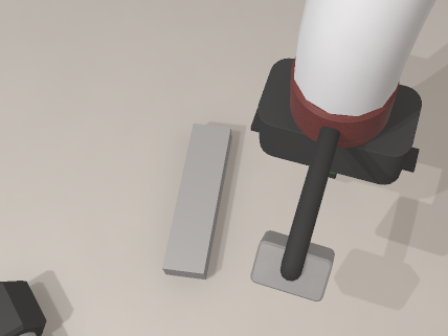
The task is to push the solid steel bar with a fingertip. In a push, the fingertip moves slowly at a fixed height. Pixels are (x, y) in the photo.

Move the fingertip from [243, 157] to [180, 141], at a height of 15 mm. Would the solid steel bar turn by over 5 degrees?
Yes.
